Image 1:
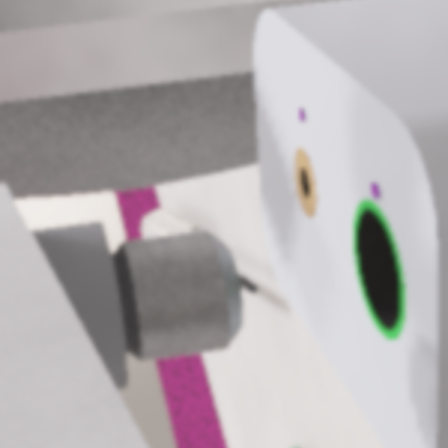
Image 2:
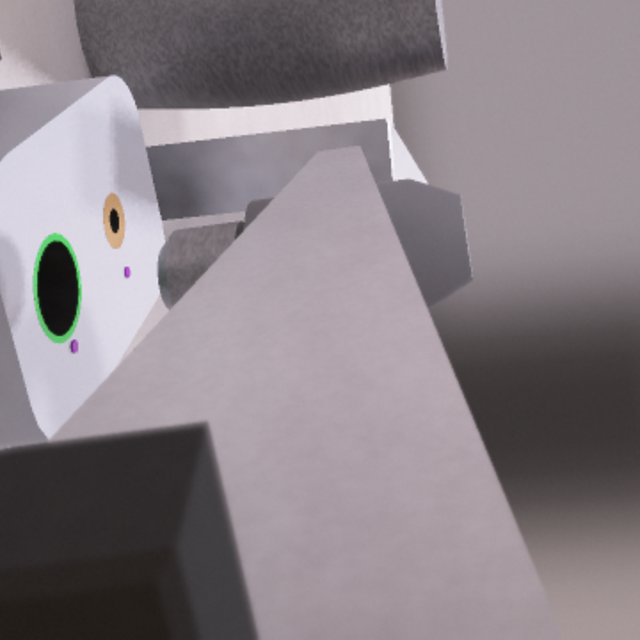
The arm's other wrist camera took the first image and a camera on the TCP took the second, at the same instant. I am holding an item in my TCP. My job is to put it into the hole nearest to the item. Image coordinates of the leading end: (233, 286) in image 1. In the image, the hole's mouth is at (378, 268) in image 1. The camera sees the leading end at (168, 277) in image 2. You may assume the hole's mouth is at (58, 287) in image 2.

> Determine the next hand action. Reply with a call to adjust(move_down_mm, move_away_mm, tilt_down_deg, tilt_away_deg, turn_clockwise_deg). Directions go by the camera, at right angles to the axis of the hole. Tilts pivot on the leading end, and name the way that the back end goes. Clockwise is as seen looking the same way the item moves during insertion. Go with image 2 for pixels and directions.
adjust(-0.2, 0.0, 2, -1, 0)
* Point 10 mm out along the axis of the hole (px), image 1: (293, 279)
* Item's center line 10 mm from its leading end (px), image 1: (147, 298)
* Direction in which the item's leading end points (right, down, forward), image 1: [0.99, -0.13, 0.01]
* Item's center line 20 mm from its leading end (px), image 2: (300, 259)
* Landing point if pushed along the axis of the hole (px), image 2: (58, 288)
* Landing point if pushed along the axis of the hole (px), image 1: (378, 267)

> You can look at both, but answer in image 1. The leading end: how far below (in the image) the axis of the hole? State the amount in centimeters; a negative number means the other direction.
0.0
